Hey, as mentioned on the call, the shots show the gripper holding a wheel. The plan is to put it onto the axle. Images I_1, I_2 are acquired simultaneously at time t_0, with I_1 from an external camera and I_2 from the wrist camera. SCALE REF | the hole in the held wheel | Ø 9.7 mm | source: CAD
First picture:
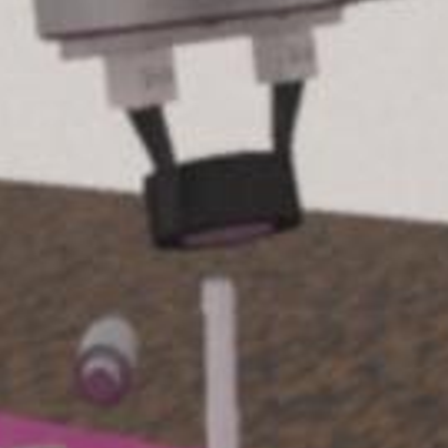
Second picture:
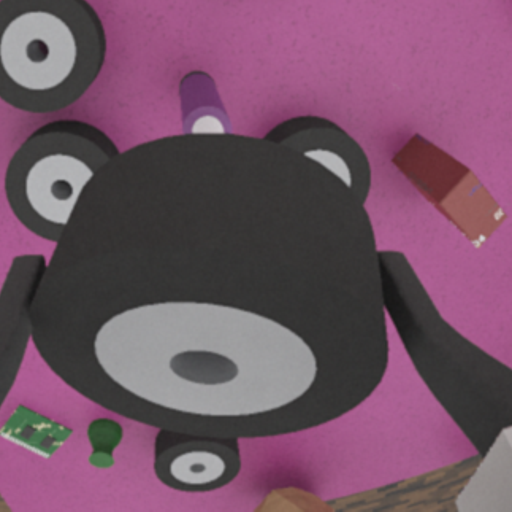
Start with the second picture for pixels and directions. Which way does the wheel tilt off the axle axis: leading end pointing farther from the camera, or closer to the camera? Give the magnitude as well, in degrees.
18° closer
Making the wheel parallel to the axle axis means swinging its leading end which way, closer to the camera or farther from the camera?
farther
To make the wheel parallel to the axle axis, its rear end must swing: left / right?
right
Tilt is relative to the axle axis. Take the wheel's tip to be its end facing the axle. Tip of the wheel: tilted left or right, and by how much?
Right by 14°
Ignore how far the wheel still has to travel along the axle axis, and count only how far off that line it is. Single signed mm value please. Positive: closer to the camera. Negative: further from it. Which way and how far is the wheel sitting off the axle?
2.6
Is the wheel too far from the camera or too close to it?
Too close to the camera, by 2.6 mm.
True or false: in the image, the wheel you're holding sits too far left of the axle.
True
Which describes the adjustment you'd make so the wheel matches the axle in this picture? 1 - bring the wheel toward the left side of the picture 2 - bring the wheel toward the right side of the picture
2
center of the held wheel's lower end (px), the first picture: (228, 234)
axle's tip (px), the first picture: (218, 281)
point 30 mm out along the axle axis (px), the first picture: (215, 187)
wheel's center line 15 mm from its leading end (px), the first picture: (220, 188)
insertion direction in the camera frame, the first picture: [0.03, 1.00, -0.02]
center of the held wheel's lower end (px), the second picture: (220, 255)
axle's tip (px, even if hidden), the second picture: (230, 227)
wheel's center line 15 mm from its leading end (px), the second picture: (209, 330)
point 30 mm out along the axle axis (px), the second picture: (251, 318)
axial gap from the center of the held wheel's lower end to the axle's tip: 14.5 mm
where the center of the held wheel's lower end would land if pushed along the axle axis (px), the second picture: (214, 218)
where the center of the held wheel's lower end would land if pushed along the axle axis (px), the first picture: (229, 279)
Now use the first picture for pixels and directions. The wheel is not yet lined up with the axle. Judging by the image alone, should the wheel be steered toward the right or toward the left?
Toward the left
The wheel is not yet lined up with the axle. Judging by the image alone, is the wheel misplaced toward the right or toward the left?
Toward the right
